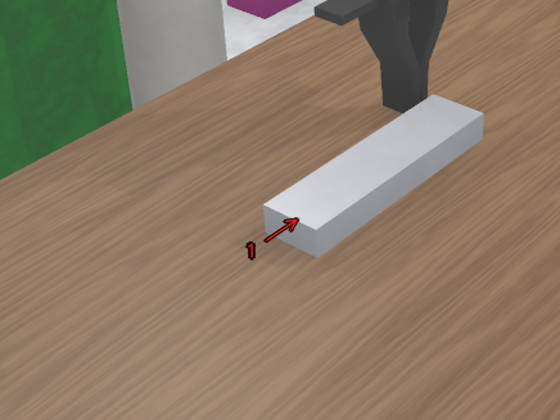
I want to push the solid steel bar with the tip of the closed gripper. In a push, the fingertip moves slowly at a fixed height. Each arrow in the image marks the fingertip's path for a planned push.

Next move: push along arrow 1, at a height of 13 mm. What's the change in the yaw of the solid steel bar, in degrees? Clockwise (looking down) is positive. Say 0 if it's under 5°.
0
